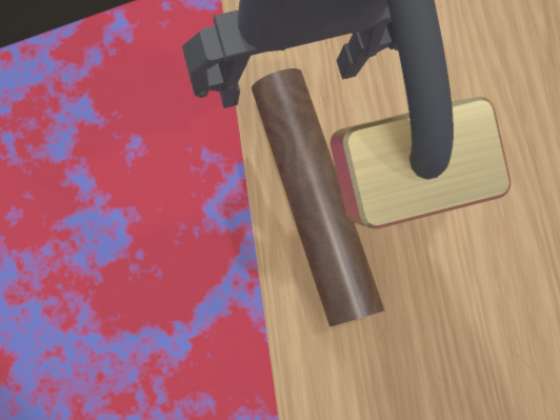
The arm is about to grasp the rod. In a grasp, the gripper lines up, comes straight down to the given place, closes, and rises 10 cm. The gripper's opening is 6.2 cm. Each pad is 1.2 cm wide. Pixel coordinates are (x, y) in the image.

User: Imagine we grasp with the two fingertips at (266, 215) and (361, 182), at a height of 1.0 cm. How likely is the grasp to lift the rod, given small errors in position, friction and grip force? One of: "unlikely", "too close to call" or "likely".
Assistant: likely
